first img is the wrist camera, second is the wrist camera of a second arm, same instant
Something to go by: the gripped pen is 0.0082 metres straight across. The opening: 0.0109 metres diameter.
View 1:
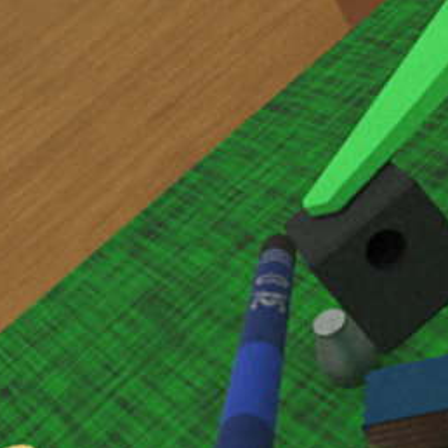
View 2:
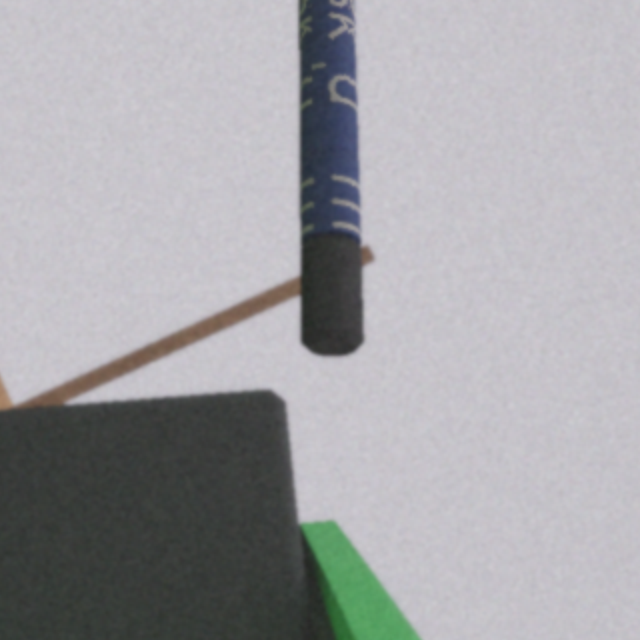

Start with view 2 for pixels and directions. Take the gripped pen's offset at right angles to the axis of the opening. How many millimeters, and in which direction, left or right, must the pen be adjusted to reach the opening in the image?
19 mm, left

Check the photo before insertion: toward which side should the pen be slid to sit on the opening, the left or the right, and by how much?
The left, 19 mm

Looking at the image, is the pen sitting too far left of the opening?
No

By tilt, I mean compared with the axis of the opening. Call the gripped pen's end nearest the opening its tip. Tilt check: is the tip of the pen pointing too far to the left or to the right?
left

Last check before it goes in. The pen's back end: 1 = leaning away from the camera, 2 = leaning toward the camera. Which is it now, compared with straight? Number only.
1

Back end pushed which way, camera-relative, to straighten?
Toward the camera.

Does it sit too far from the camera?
Yes.

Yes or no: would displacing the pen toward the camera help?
Yes
